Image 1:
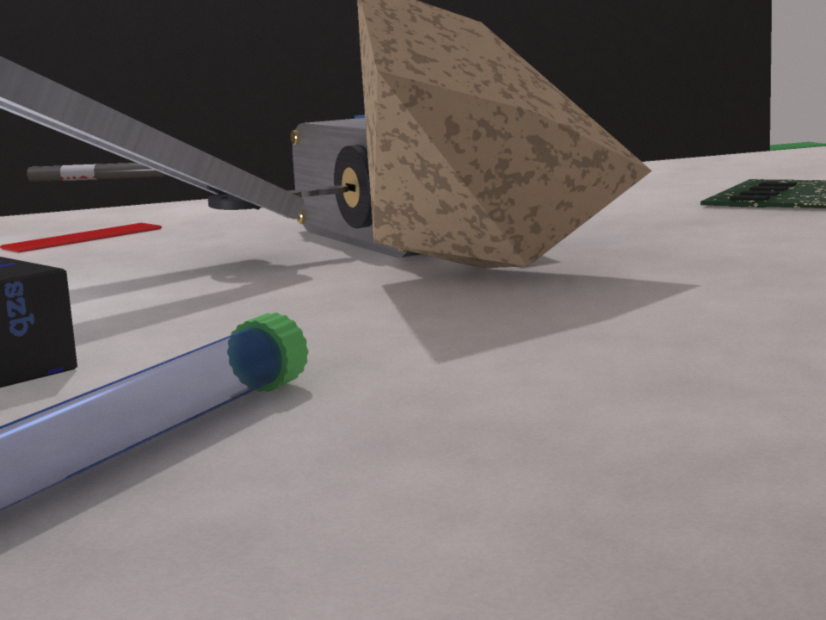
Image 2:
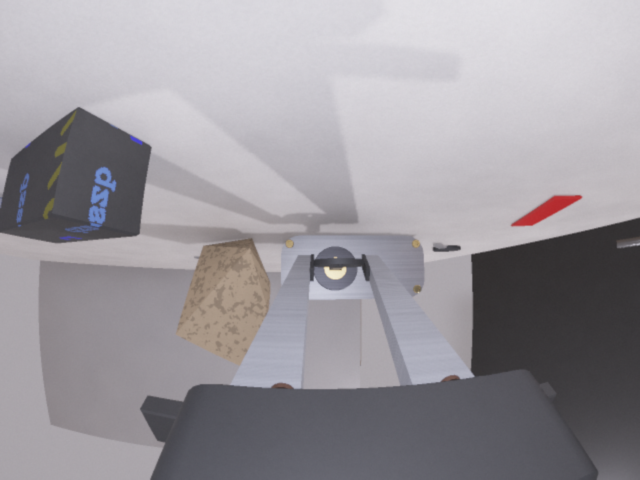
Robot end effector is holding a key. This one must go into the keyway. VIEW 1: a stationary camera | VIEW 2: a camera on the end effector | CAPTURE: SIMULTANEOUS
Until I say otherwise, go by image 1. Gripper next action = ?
It's lined up and straight, so slide it straight in.
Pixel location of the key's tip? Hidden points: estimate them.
[347, 188]
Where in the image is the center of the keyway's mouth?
[350, 187]
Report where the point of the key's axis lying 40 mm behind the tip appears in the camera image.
[234, 201]
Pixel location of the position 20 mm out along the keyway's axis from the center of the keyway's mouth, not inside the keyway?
[296, 193]
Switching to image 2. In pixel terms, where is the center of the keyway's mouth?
[335, 268]
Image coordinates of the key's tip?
[335, 267]
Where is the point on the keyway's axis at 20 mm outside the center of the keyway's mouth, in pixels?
[337, 266]
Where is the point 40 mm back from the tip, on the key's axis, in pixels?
[339, 262]
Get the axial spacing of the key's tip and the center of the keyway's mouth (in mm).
1.4 mm
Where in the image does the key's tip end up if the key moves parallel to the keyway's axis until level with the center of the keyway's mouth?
[335, 268]
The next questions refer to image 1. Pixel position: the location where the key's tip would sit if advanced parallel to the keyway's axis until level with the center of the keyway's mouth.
[350, 188]
